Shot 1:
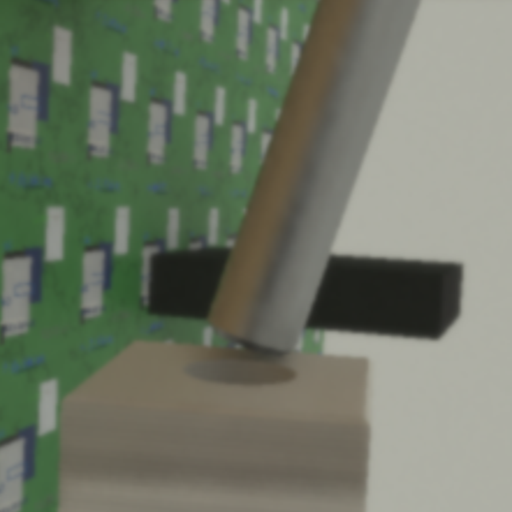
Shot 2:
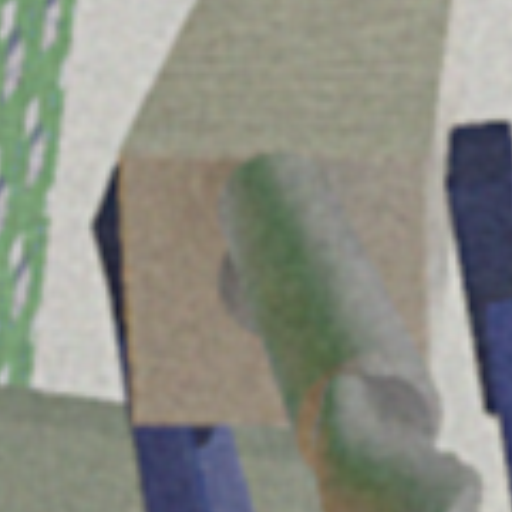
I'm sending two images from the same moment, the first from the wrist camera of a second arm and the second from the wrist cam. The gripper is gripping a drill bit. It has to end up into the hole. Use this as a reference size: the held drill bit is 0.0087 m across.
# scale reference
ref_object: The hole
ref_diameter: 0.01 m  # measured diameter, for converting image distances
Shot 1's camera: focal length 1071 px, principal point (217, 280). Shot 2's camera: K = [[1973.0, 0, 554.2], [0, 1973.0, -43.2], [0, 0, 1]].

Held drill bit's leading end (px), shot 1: (248, 342)
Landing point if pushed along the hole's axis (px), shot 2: (276, 195)
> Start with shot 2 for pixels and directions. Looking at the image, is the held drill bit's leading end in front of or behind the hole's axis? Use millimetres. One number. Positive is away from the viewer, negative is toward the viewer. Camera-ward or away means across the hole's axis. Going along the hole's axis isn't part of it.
-7.1
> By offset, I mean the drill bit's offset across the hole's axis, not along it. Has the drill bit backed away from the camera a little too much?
No
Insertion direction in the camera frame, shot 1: [-0.04, 0.99, 0.14]
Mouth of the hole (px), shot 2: (282, 283)
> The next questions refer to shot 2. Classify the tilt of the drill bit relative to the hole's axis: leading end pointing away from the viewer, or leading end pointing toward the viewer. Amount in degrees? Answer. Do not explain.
8 degrees away
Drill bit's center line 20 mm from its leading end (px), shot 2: (321, 310)
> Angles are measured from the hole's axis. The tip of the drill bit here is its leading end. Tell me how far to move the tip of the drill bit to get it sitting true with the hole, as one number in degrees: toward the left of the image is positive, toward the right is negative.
-15°
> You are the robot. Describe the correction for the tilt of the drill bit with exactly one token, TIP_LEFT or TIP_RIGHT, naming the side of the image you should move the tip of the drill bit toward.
TIP_RIGHT
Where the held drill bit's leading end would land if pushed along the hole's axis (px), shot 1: (247, 354)
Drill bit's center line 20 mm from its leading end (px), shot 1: (320, 138)
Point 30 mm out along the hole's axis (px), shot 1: (256, 18)
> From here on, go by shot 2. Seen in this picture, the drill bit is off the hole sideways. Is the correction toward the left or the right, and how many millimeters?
Toward the right, 2.3 mm
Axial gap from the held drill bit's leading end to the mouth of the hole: 1.1 mm
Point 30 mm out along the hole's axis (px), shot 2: (222, 505)
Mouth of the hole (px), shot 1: (240, 371)
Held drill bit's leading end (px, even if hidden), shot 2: (274, 201)
